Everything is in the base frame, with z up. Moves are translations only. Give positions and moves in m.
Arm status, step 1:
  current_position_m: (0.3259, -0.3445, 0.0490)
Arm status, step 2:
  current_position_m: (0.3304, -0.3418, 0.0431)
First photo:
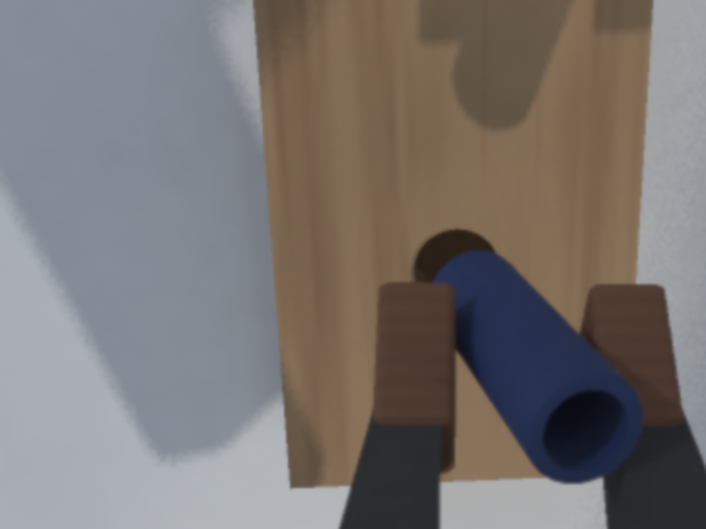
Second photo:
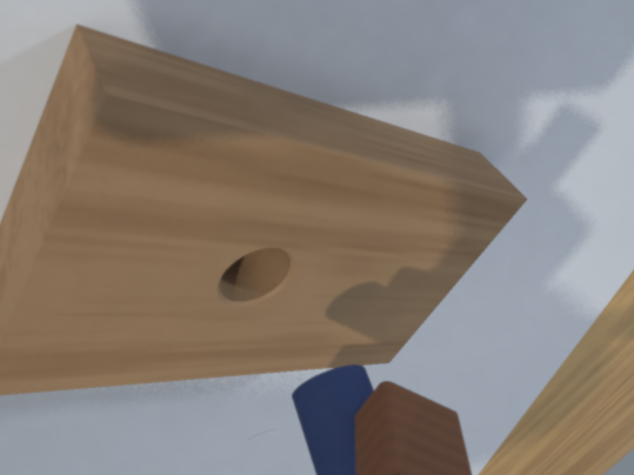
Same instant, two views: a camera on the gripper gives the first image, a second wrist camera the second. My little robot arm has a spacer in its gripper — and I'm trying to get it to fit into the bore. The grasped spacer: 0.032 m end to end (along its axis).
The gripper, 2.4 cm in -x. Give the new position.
(0.3064, -0.3418, 0.0431)
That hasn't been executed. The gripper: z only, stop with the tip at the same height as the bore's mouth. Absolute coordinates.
(0.3304, -0.3418, 0.0247)
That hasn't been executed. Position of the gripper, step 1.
(0.3259, -0.3445, 0.0490)
